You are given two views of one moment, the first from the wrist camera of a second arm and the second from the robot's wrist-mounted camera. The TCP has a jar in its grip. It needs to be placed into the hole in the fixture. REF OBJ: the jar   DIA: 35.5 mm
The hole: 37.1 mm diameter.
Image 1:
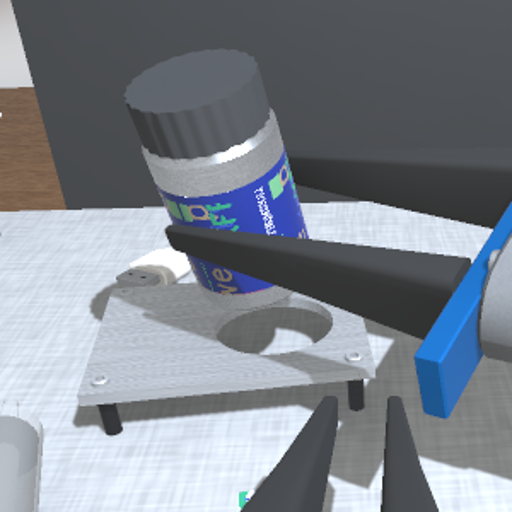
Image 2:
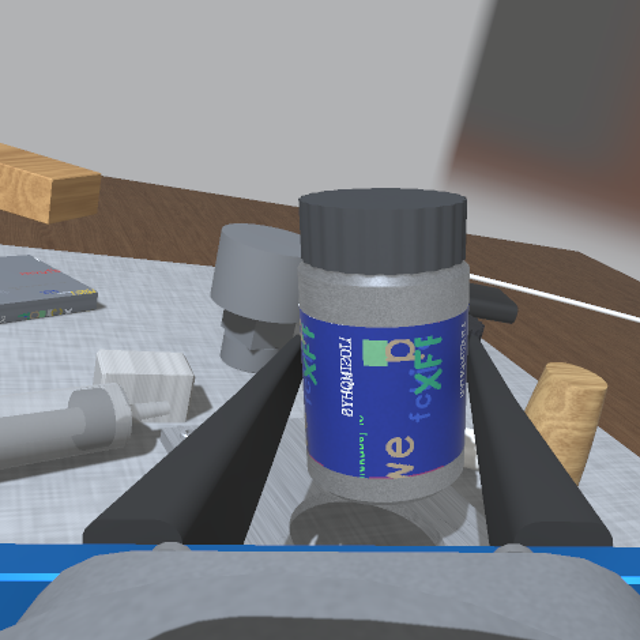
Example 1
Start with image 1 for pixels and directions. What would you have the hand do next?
Tilt the jar's upper end 10° right and 11° away from the camera, pivoting on its leading end. Shift the jar 2.9 mm right and 2.0 mm towards the camera. Then slide it straight in.

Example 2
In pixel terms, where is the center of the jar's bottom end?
(258, 275)

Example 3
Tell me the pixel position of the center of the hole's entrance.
(274, 324)

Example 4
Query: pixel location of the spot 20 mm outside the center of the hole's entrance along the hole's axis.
(267, 265)

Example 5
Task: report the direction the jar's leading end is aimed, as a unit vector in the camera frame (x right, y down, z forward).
[0.14, 0.67, 0.73]

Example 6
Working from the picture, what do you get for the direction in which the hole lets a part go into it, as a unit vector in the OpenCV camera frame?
[0.01, 0.82, 0.57]

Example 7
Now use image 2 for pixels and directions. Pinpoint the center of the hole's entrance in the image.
(369, 535)

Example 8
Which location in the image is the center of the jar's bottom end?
(386, 468)

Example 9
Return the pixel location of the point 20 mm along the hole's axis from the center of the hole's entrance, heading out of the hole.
(390, 461)

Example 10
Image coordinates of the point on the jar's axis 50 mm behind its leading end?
(383, 252)

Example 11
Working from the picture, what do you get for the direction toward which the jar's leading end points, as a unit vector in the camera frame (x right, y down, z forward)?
[-0.01, 0.95, 0.32]

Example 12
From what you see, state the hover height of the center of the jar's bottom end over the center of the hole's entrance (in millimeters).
16.1 mm

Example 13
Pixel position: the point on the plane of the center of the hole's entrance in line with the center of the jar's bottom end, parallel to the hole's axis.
(369, 526)

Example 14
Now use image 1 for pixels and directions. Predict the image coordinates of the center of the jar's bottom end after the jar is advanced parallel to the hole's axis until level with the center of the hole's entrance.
(264, 322)
